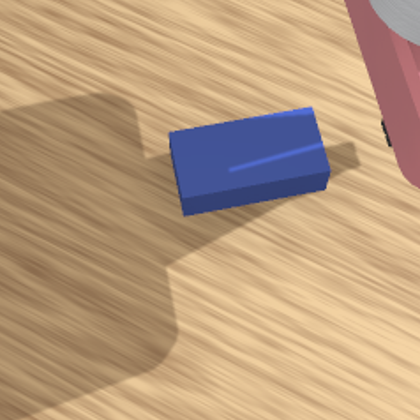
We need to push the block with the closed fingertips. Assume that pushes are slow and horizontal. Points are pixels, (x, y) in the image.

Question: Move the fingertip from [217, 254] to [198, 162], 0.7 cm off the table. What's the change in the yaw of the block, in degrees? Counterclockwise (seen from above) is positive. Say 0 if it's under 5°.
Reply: -40

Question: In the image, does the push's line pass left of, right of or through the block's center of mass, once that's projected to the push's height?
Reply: Left of it
